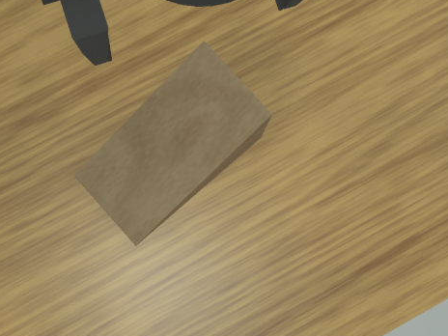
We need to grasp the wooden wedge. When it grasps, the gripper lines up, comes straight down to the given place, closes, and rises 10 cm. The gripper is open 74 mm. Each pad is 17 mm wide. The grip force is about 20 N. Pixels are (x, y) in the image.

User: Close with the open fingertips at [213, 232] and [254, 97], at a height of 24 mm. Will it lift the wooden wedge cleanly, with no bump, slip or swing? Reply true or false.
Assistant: false
